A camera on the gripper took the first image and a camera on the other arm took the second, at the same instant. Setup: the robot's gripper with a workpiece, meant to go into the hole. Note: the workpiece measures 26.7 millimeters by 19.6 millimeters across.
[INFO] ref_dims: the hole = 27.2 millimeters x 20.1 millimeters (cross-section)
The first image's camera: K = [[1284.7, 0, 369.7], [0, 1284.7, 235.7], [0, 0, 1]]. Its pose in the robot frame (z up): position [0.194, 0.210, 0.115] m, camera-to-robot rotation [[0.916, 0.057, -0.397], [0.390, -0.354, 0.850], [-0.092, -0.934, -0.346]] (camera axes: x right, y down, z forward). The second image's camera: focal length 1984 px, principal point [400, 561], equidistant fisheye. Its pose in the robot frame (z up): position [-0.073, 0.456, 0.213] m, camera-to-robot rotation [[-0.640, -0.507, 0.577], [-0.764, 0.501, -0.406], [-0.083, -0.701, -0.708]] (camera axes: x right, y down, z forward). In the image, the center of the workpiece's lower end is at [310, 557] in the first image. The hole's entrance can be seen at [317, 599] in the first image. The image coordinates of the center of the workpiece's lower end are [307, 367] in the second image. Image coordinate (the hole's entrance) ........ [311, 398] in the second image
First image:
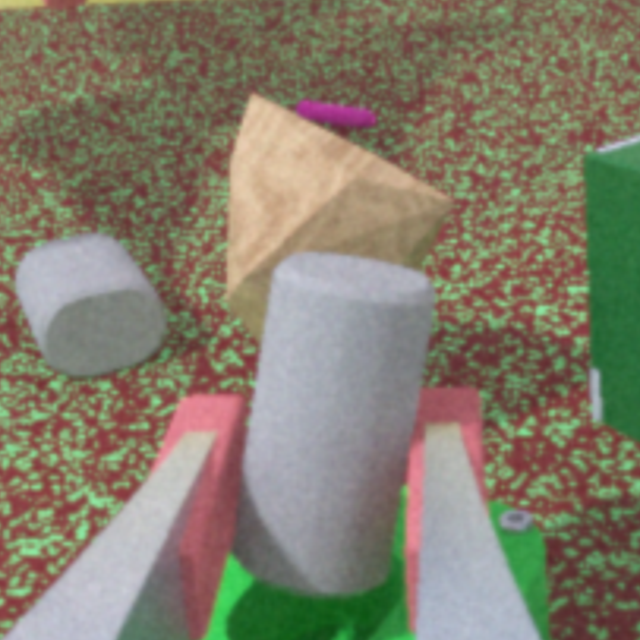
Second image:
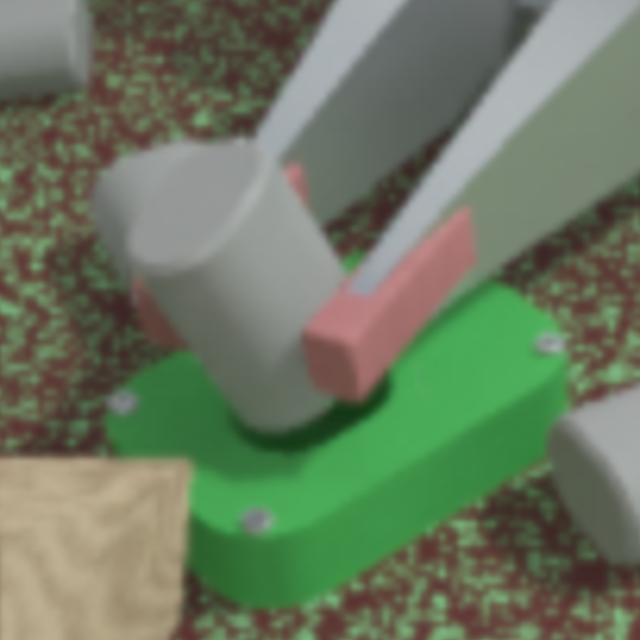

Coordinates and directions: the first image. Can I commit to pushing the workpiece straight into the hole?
Not yet. Tilt the workpiece's top 16.0° left and 11.9° to the near side, pivoting on its leading end. Turn it 21.3° clockwise, as seen from its top. Then push it straight in.
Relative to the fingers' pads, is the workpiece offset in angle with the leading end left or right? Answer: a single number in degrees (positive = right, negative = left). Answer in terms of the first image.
-12.2
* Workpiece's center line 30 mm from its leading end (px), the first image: [348, 325]
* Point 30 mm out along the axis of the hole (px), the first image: [290, 389]
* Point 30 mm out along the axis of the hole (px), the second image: [287, 242]
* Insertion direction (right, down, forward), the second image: [0.08, 0.70, 0.71]
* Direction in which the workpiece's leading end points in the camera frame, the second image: [0.40, 0.58, 0.71]
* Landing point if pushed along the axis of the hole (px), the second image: [312, 398]
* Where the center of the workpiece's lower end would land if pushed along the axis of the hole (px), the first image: [315, 599]
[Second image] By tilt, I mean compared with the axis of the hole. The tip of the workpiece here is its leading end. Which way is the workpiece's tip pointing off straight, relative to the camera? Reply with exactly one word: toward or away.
away
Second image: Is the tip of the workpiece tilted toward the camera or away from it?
away
